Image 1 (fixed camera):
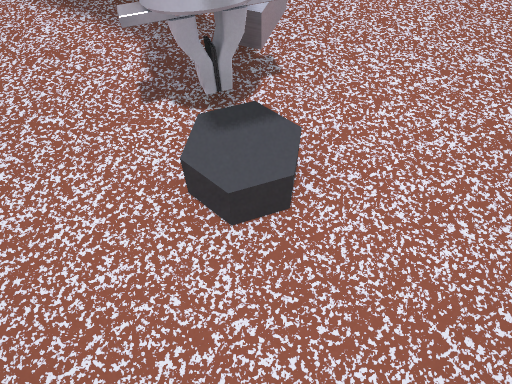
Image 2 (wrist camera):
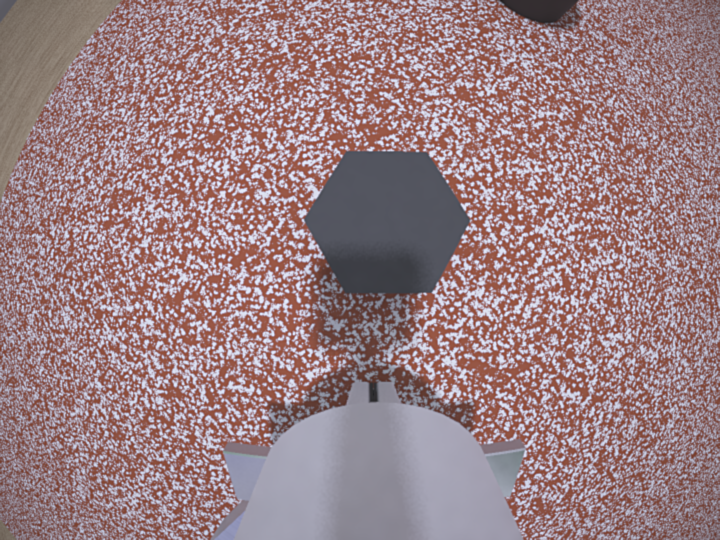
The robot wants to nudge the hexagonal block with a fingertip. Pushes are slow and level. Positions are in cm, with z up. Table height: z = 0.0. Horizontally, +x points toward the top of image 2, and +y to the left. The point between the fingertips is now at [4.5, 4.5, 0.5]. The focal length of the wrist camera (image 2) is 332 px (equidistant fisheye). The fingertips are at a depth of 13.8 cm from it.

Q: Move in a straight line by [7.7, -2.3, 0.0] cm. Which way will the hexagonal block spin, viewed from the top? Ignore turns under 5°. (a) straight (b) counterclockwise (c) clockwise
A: b

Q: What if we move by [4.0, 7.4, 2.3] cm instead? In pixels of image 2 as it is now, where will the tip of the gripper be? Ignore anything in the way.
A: [186, 312]

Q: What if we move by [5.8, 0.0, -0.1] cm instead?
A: [373, 270]

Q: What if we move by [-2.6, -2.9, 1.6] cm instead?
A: [441, 468]

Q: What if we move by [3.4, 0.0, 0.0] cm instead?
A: [373, 327]
